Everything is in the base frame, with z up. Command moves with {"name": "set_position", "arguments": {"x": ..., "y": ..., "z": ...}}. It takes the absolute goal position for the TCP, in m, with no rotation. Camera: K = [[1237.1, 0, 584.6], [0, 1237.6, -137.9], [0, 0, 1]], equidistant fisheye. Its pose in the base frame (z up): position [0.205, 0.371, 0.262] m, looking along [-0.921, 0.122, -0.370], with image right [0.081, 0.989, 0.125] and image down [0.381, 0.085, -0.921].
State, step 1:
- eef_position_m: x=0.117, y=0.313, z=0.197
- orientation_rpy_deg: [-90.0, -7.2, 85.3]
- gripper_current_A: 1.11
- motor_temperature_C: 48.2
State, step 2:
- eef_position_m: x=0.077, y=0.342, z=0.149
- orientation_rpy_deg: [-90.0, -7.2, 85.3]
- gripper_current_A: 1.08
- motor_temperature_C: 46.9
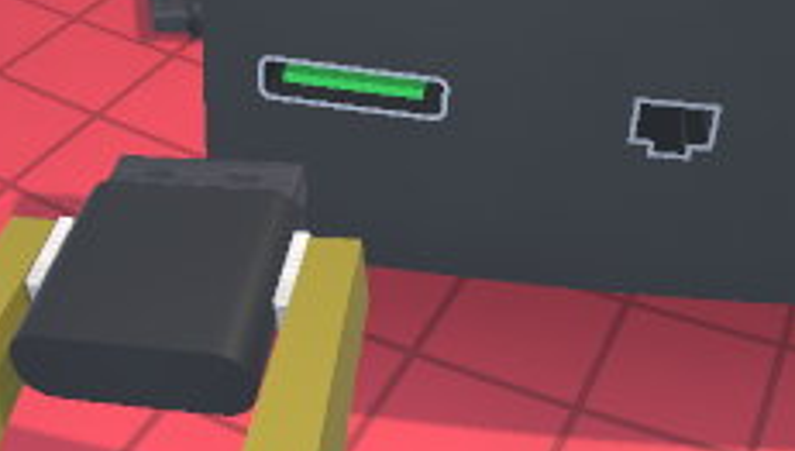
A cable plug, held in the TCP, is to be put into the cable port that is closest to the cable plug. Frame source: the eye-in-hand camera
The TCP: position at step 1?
x=0.117, y=0.313, z=0.197
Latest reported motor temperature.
46.9 C
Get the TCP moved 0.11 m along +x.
{"name": "set_position", "arguments": {"x": 0.187, "y": 0.342, "z": 0.149}}
